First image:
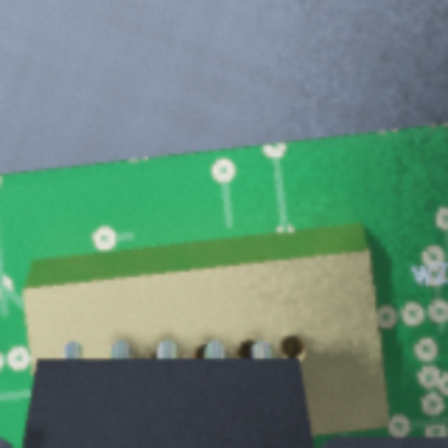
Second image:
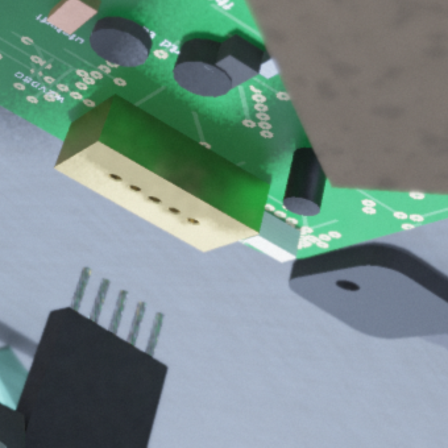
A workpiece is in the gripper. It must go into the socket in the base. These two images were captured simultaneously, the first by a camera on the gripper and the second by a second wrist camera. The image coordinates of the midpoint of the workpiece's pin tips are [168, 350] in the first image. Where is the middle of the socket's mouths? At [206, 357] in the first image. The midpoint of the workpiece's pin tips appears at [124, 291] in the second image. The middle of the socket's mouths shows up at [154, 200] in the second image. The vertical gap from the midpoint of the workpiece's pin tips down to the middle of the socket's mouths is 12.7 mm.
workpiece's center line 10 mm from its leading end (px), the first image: [168, 406]
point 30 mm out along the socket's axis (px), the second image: [91, 402]
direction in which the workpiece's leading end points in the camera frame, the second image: [0.31, -0.76, 0.56]
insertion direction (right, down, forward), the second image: [0.32, -0.79, 0.52]
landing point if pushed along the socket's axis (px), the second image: [148, 214]
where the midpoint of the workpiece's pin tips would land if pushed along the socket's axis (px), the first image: [171, 295]
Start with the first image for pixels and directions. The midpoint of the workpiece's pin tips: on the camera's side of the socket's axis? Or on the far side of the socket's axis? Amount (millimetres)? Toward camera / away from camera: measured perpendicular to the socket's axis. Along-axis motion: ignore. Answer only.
4.8 mm to the camera's side
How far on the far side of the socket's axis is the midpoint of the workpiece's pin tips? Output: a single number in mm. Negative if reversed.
-4.8
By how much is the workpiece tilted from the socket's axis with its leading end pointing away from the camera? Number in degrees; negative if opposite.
-2
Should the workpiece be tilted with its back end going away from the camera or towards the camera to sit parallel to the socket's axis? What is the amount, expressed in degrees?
2° towards
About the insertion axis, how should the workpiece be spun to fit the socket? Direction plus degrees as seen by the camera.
CCW 7°
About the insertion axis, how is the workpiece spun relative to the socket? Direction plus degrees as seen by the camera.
CW 7°
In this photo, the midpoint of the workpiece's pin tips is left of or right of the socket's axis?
left
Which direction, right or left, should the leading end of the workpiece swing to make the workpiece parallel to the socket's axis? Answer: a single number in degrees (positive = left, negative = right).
-1
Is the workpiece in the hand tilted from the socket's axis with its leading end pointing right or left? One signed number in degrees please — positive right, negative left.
-1
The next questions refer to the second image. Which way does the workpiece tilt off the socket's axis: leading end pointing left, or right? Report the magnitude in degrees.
0°
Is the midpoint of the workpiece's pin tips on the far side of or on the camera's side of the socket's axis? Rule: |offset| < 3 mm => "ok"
far side
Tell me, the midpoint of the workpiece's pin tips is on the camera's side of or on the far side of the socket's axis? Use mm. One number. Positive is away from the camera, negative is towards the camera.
5.7
